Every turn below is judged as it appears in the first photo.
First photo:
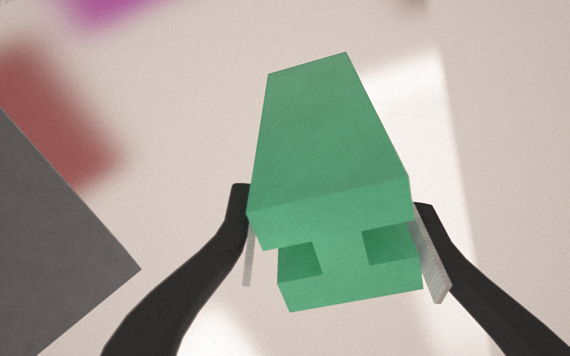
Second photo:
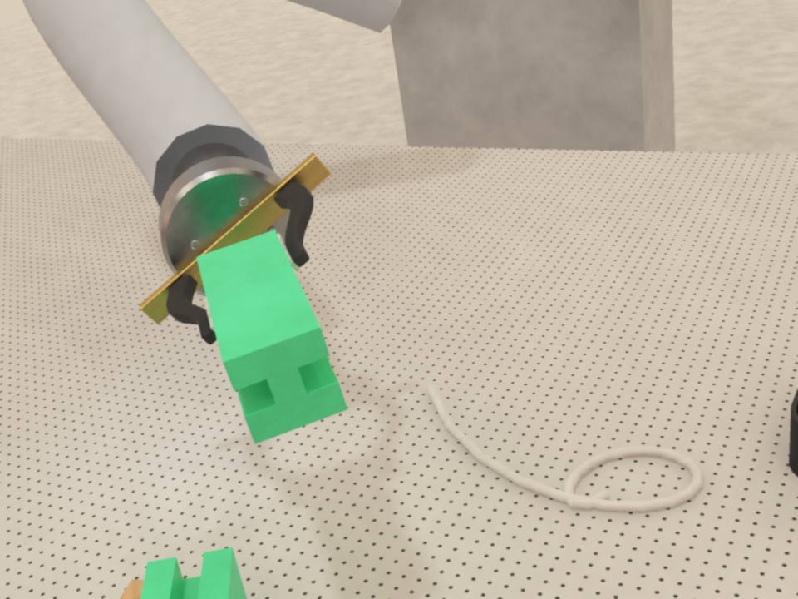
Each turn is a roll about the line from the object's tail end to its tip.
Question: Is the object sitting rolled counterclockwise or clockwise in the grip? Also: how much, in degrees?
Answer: Counterclockwise, 24°
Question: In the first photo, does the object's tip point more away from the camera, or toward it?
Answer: Away
